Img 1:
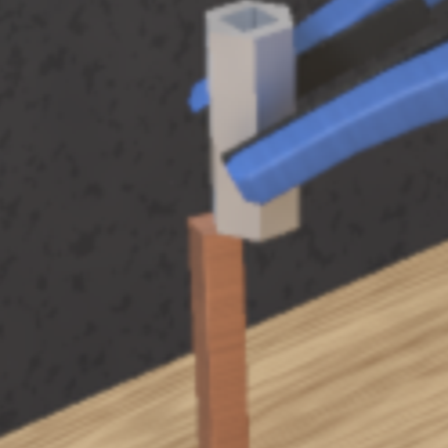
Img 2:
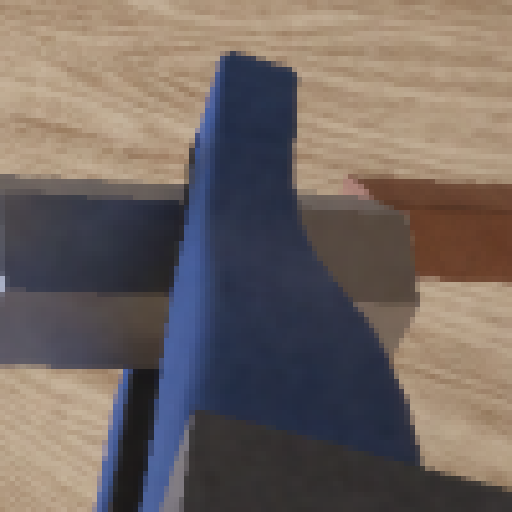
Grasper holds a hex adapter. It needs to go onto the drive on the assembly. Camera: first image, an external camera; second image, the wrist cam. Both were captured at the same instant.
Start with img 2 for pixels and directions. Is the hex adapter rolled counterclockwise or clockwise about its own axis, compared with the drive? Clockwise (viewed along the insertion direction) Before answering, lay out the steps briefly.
Across its leading end, its midline runs from [366, 362] to [388, 205]
Matched to the drive, that would run from [359, 357] to [395, 209]
So it's rolled about 12° counterclockwise
Answer: counterclockwise

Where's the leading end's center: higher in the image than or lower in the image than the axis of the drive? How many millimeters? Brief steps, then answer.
Leading end at [377, 283], drive at [353, 225]
Gap along the axis ≈ 0.1 mm
Pushed straight on, it lands at [378, 283]
Its miss has a component of 57.3 px down in the image
Scale that way ≈ 12.92 px/mm
Offset = 57.3 / 12.92 = 4.4 mm
Answer: lower, 4.4 mm

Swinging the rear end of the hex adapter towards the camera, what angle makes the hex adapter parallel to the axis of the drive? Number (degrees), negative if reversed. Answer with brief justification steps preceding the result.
If it were straight, the hex adapter would be seen about 60° from end-on
It's seen about 60° from end-on
Its rear end leans 60 - 60 = 0°
Answer: 0

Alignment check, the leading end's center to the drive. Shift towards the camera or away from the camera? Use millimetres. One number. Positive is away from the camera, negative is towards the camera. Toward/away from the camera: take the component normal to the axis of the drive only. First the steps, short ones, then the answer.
Img 2: leading end at [377, 283], drive at [353, 225]
Img 1: leading end at [256, 220], drive at [214, 222]
Let g be the gap along the axis, d the offset away from img 2's camera, and s the offset downward in img 2
s ≈ 4.4 mm
In img 2 it looks -2.1 mm out along the axis: 0.88 g + 0.48 d - 0.01 s = -2.1
In img 1 it looks 0.1 mm out along the axis: 0.89 g - 0.32 d - 0.33 s = 0.1
Solving: g = 0.1 mm, d = -4.5 mm
Answer: 4.5
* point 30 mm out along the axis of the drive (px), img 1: [207, 43]
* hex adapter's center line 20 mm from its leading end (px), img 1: [251, 101]
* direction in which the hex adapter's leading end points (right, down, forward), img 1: [0.01, 0.93, 0.37]
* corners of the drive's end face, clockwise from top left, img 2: [345, 172], [380, 203], [362, 279], [328, 246]
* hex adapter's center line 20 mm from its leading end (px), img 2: [142, 274]
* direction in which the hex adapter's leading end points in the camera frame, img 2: [0.88, 0.13, 0.47]
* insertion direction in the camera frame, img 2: [0.88, 0.13, 0.47]
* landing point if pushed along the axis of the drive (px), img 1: [256, 221]
